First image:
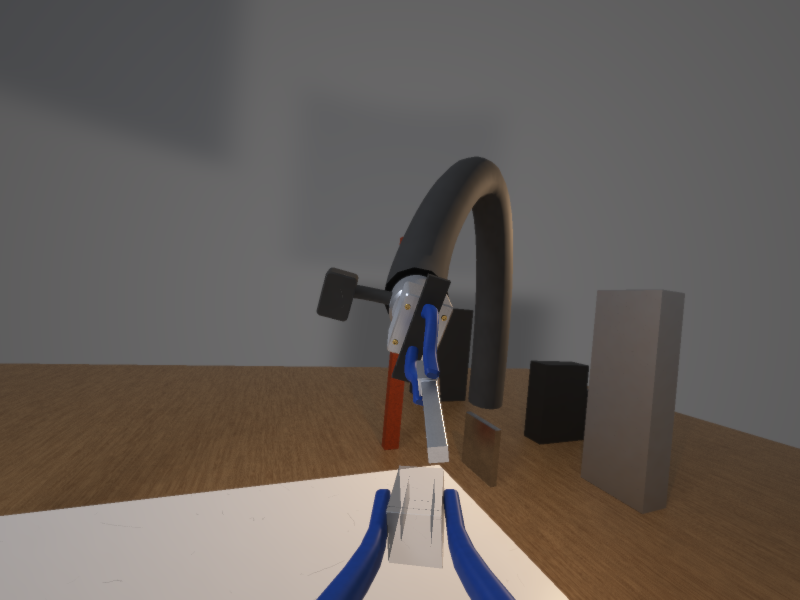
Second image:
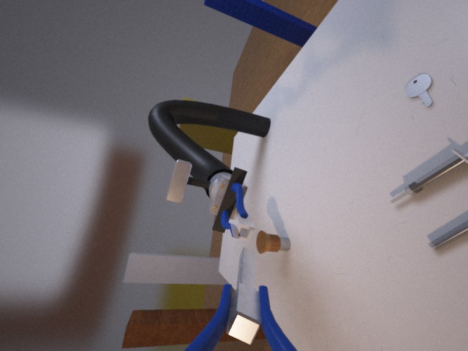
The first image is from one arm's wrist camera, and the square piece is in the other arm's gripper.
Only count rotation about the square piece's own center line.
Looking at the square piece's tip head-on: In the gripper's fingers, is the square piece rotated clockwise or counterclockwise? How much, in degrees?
Counterclockwise, 24 degrees
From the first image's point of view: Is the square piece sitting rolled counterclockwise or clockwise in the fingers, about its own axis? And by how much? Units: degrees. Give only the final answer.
Counterclockwise, 24 degrees
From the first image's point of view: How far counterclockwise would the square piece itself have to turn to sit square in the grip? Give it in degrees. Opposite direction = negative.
-24
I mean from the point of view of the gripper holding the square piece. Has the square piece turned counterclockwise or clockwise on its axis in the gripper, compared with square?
Clockwise
